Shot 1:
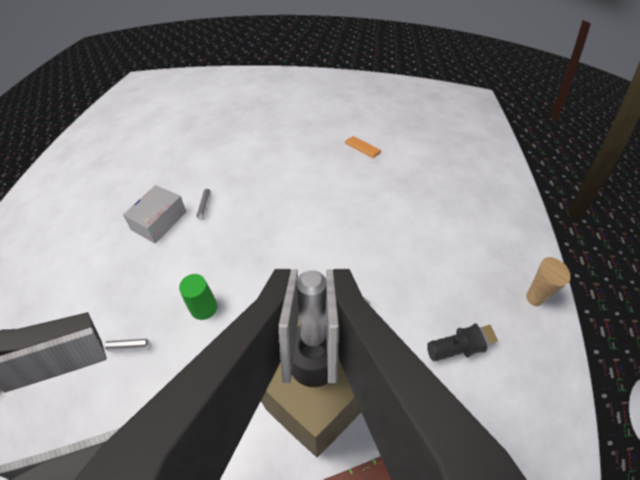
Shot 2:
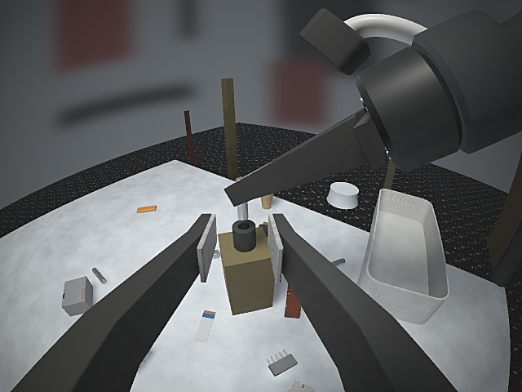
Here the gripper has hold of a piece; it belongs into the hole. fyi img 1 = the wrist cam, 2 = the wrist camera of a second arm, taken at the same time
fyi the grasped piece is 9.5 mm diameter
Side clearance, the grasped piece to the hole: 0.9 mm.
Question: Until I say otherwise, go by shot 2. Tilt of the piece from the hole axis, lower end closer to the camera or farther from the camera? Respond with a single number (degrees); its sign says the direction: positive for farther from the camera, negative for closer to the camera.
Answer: 0
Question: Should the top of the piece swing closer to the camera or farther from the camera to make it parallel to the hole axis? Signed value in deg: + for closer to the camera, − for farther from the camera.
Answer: 0
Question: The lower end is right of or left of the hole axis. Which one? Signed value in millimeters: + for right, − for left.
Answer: -0.1
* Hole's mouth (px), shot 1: (312, 345)
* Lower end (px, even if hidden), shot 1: (313, 337)
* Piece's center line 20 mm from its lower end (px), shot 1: (312, 312)
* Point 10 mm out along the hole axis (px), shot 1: (312, 335)
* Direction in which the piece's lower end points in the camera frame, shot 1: [0.00, 0.66, 0.75]
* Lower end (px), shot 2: (243, 219)
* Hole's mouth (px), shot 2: (243, 225)
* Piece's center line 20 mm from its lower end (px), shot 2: (242, 200)
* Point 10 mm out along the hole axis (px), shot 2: (243, 216)
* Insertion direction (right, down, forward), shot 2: [0.04, 0.88, 0.48]
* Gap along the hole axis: 7.4 mm
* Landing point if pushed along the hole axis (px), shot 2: (243, 225)
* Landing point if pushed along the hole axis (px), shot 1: (313, 344)
